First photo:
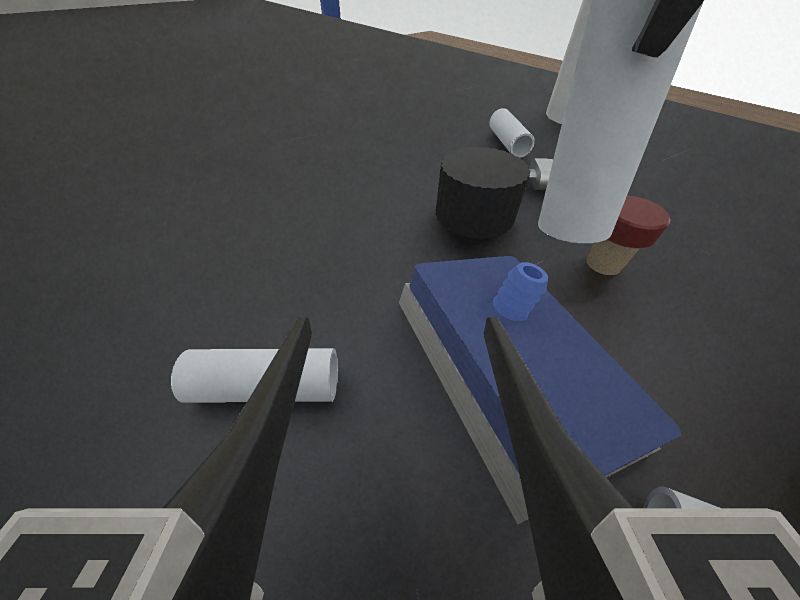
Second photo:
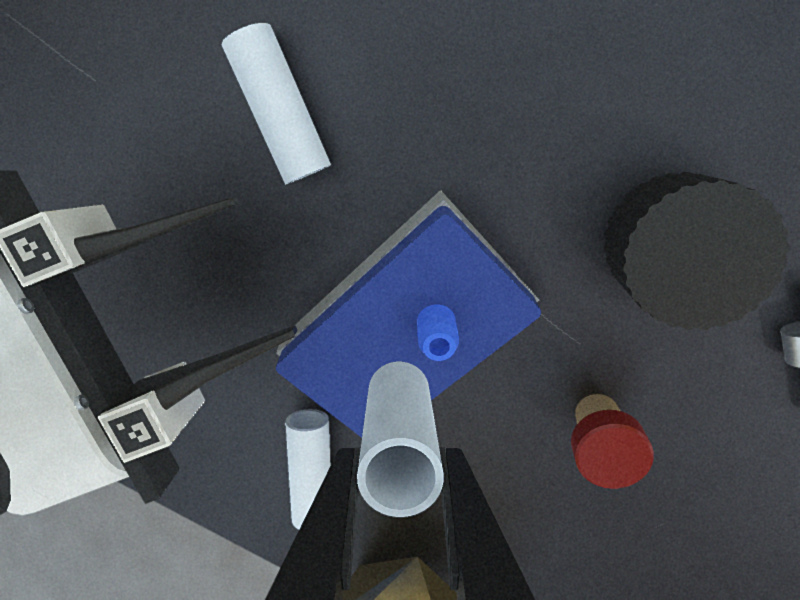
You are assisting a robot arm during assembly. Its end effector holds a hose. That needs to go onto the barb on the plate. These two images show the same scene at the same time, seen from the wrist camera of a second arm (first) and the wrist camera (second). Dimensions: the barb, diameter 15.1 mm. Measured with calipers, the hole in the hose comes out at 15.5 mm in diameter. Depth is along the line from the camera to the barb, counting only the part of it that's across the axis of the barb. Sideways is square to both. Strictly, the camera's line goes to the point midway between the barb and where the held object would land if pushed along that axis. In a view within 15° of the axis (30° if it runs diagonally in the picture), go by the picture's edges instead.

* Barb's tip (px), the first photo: (532, 272)
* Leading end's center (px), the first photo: (573, 228)
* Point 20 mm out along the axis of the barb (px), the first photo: (562, 225)
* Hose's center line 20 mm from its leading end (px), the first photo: (596, 153)
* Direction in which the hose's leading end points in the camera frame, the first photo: [0.04, 0.79, 0.61]
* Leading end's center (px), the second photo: (398, 390)
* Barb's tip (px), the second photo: (439, 347)
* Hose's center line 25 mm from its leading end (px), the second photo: (399, 423)
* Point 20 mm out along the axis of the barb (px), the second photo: (443, 379)
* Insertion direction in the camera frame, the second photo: [0.00, -0.45, 0.89]
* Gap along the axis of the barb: 26 mm
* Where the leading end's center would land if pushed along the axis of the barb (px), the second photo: (398, 346)
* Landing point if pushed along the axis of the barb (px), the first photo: (529, 294)

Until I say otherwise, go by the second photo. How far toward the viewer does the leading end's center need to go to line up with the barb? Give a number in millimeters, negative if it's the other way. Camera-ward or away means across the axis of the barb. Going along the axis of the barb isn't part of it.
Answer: -1

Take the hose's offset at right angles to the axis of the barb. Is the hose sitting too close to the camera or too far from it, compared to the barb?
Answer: Too close

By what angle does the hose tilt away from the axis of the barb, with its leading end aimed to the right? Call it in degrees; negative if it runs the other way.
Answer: -1

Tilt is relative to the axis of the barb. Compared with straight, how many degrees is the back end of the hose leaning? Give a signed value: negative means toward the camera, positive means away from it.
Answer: -15°

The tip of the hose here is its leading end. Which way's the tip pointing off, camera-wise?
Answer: Away from the camera.
